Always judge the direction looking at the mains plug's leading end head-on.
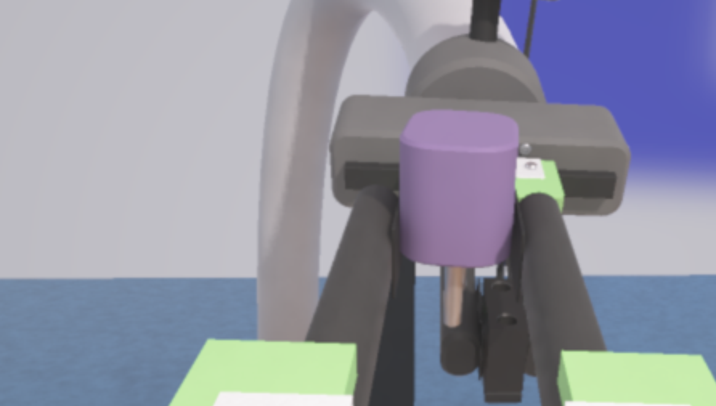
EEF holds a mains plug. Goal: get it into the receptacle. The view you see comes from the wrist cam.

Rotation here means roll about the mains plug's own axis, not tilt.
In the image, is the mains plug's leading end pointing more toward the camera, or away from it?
away

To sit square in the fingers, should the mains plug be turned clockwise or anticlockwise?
clockwise
